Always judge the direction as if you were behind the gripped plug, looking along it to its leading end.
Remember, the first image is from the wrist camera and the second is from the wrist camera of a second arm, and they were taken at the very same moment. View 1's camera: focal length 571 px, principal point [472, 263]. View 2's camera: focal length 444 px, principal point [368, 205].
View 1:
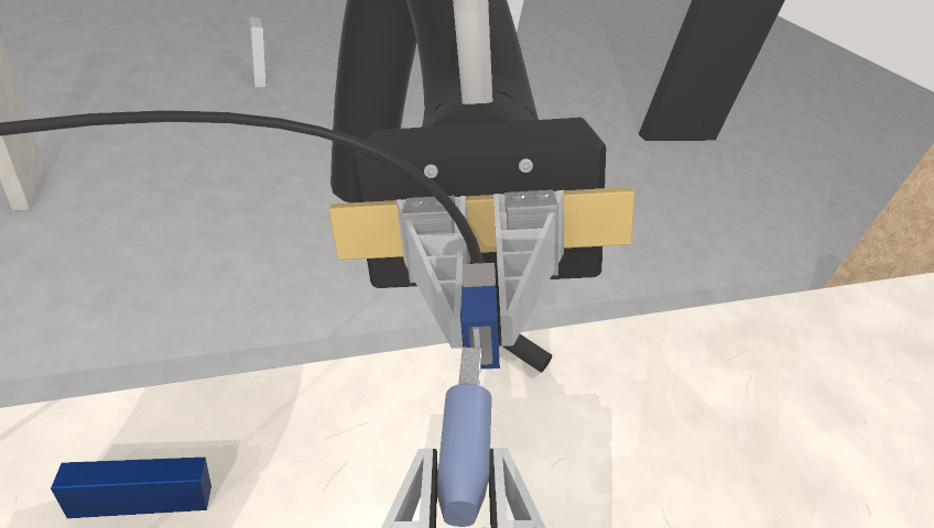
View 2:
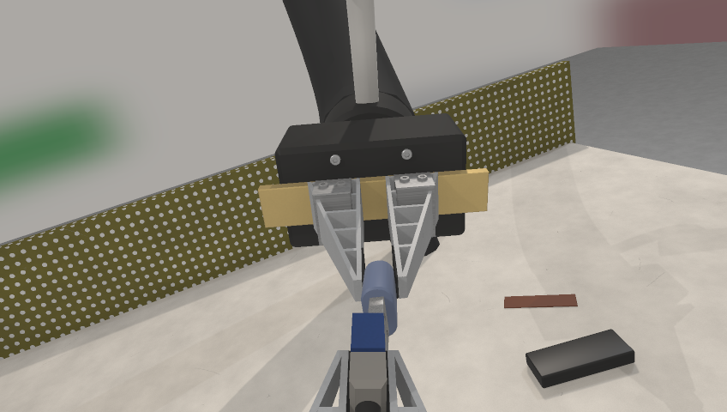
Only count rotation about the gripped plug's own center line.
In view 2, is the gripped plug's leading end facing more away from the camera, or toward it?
Toward
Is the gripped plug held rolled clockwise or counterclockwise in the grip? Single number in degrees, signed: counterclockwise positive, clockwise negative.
-4
